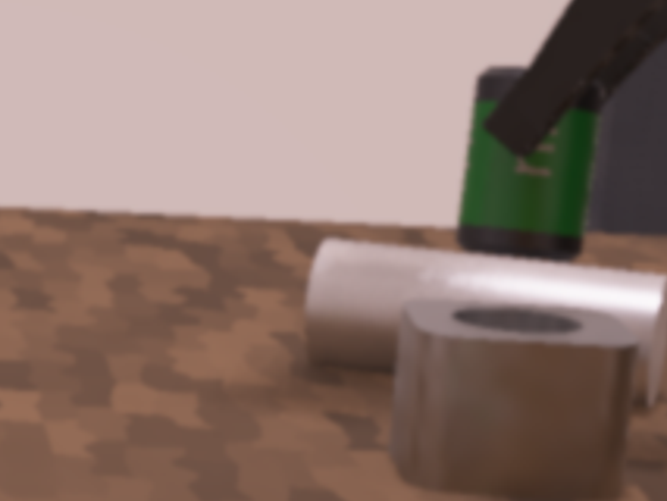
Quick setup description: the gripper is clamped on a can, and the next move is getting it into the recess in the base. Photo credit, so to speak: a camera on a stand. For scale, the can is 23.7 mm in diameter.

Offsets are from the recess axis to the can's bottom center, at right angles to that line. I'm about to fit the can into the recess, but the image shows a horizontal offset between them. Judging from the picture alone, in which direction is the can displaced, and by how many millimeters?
Left, 1 mm.
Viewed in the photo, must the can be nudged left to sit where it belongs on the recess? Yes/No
No
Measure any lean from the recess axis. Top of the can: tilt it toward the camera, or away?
Toward
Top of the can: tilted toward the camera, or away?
Away
